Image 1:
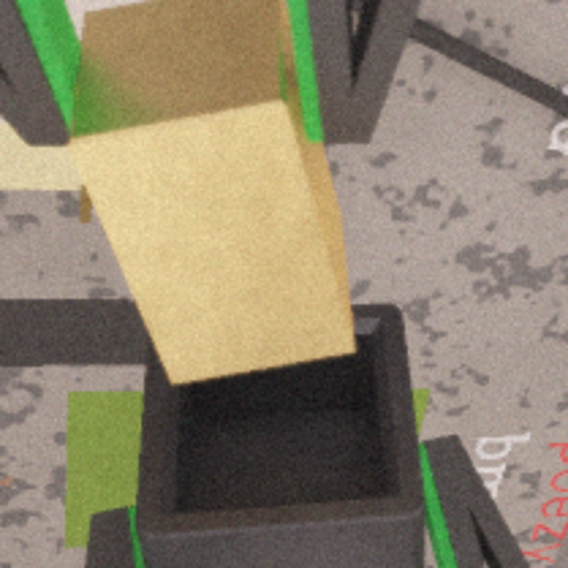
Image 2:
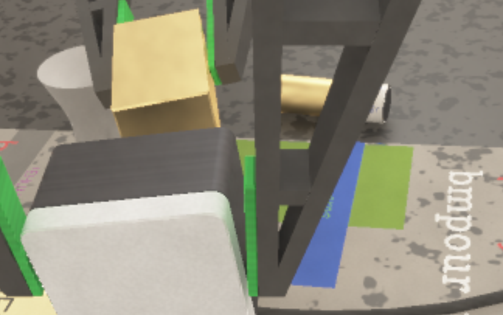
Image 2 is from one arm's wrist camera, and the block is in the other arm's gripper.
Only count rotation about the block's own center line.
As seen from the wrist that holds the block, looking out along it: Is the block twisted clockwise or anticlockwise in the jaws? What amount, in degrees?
6.0 degrees anticlockwise
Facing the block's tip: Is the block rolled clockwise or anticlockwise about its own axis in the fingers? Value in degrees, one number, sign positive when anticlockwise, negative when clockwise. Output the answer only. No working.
-6.0
